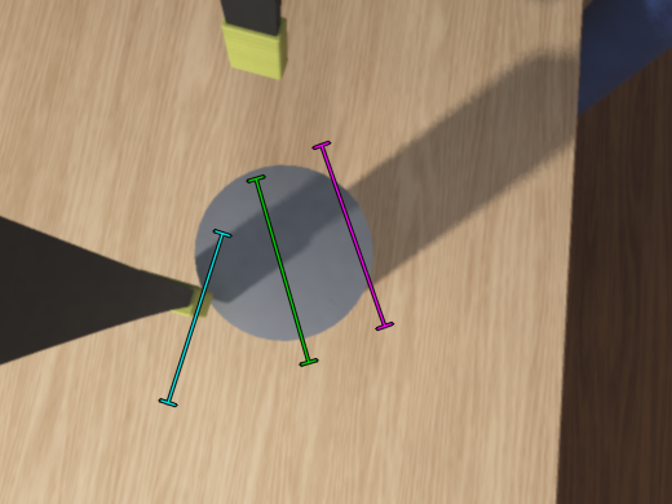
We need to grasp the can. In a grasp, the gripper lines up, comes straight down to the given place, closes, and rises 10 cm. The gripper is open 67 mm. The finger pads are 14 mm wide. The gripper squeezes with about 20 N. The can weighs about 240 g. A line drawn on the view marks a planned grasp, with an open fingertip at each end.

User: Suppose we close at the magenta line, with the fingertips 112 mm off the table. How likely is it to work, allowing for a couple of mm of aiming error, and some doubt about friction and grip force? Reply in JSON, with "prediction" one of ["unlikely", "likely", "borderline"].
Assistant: {"prediction": "unlikely"}
